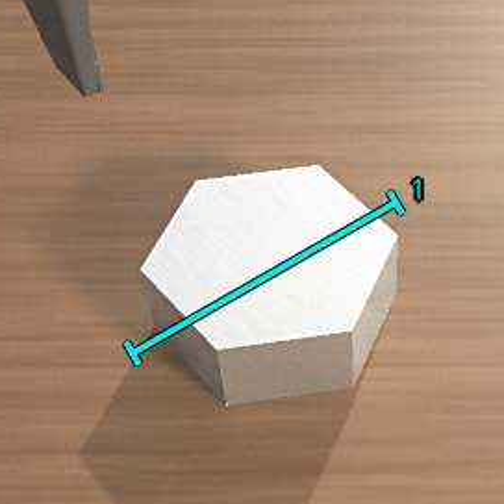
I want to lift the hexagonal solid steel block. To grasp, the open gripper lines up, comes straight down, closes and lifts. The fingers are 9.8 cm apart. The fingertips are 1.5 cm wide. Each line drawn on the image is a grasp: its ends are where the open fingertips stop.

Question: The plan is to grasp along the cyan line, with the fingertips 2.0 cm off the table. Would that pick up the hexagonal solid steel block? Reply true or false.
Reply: true
